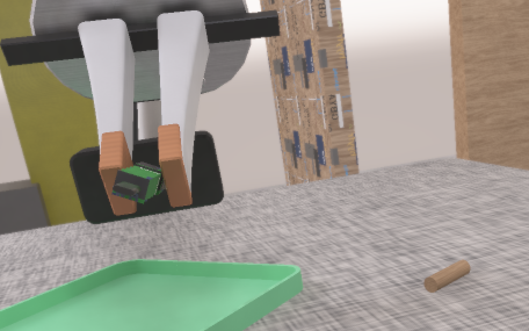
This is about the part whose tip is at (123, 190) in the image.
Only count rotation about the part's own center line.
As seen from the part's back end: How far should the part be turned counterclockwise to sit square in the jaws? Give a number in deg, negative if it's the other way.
-26
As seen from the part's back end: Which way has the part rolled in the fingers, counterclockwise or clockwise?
Counterclockwise
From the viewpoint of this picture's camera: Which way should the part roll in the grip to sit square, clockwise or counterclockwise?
Counterclockwise
